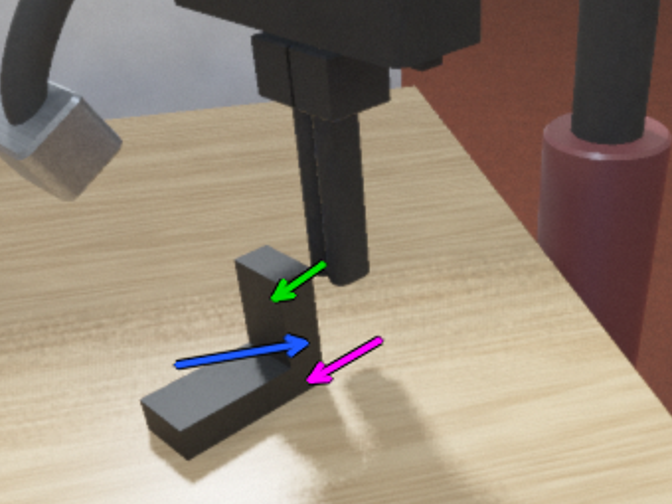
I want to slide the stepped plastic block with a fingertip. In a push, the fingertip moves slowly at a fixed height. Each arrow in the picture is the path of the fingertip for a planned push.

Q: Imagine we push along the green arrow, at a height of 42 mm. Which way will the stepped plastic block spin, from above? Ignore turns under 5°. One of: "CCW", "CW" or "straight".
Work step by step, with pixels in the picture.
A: The push goes from (322, 264) to (275, 297).
In the picture, it goes mostly left.
The center of mass is at (252, 358). Projected to the push's height, it's at (245, 318).
The push's line passes through the center of mass.
Pushing left, through the center of mass, slides it with almost no turn.
Answer: straight
